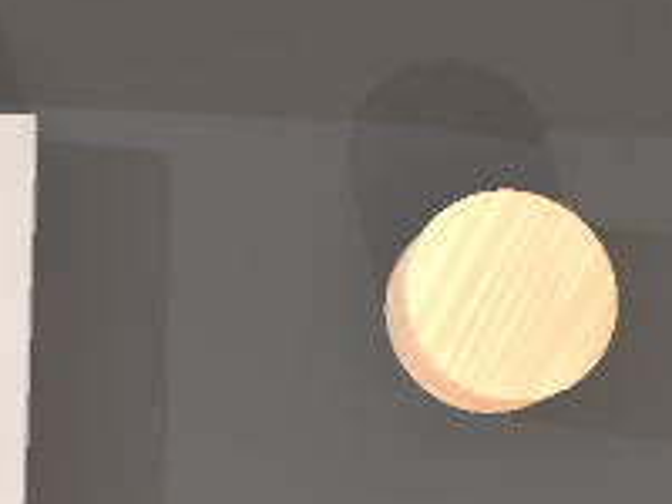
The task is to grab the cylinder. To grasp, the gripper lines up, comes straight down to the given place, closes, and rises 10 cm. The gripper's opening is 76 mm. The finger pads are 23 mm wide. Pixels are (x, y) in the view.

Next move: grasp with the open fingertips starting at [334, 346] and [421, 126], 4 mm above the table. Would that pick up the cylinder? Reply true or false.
false
